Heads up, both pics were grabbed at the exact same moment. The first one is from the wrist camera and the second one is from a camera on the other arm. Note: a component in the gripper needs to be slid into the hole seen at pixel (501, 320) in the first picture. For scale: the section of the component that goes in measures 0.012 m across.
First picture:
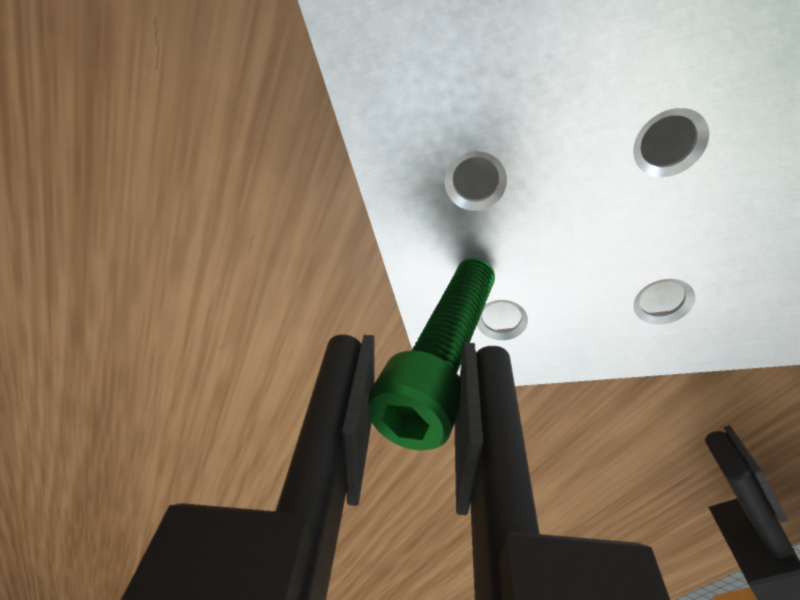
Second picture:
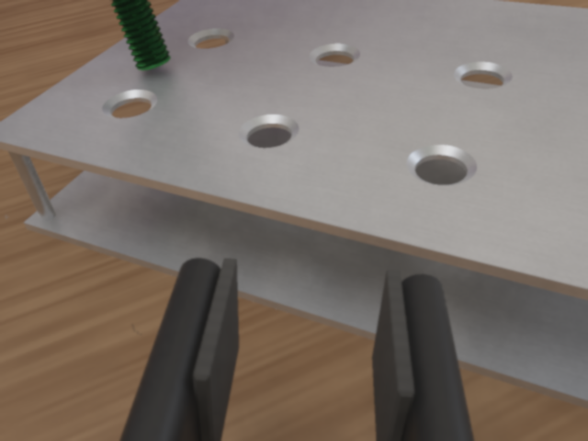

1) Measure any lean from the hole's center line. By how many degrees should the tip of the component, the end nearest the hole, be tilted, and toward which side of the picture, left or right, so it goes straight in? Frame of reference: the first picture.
12° to the left
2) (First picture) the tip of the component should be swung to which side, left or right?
left
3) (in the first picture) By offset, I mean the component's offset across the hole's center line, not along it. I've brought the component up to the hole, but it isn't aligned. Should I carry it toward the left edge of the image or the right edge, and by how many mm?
The right edge, 8 mm
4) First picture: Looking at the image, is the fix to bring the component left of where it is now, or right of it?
The fix is to bring it right.
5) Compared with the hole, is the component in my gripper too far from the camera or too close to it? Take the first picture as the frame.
It's too close to the camera.
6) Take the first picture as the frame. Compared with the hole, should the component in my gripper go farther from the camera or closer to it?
It should go farther from the camera.
